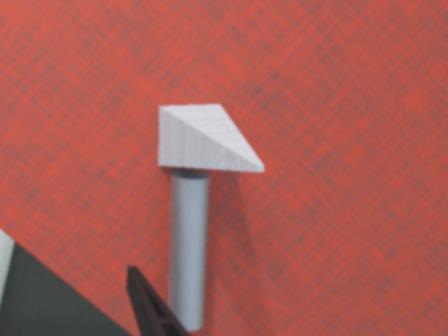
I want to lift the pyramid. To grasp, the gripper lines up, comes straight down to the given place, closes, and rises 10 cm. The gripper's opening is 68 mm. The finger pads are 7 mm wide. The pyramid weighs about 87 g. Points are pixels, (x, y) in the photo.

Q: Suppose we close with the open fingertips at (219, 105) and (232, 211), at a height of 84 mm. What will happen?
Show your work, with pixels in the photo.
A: Way in: clear.
The fingers overlap it by 18 mm from their tips.
Width at the pads: 14 mm
Once gripped, the pads press on it about 15° from head-on.
Weight: about 87 g
Center of mass: (202, 141), 5 mm horizontally from the middle of where it's gripped
The pads can hold that.
Answer: It's held firmly, and lifts cleanly.
